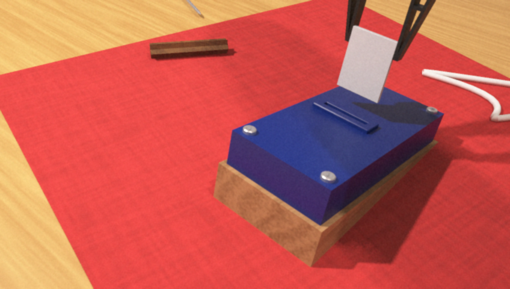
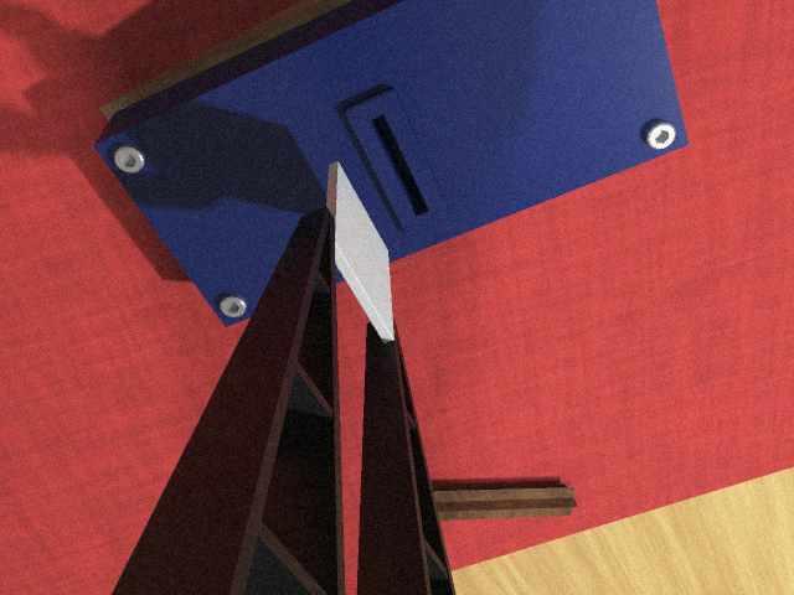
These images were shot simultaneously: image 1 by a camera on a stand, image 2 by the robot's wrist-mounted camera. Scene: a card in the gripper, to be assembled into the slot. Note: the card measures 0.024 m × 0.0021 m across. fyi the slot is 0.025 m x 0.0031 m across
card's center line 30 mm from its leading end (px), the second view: (360, 289)
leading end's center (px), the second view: (359, 209)
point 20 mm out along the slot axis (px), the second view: (405, 212)
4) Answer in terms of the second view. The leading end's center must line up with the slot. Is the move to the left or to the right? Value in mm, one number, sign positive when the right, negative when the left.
9.2
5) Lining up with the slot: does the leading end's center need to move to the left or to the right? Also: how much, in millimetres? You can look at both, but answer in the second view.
right, 9.2 mm
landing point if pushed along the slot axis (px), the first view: (353, 106)
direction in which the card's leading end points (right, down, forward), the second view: [-0.05, -0.58, 0.82]
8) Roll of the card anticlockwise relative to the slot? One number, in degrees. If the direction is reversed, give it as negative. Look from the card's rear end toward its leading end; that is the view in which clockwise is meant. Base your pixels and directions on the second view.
1
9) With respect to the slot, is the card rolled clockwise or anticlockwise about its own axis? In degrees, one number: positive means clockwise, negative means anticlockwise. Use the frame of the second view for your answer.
-1
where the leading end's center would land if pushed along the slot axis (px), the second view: (359, 192)
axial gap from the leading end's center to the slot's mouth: 7.6 mm
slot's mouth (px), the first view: (345, 112)
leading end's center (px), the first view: (357, 93)
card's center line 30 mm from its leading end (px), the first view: (374, 37)
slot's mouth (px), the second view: (400, 168)
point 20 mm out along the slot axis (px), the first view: (356, 76)
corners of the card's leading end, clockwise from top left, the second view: (328, 164), (338, 160), (388, 250), (379, 253)
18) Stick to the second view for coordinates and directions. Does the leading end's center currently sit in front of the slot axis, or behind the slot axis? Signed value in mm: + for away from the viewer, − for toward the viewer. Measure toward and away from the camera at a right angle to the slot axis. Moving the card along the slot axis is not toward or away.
5.4
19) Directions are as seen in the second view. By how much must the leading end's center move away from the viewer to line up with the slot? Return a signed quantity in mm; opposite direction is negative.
-5.4
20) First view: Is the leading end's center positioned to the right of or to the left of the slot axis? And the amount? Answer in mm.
right, 2.8 mm
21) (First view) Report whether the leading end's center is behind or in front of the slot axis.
behind
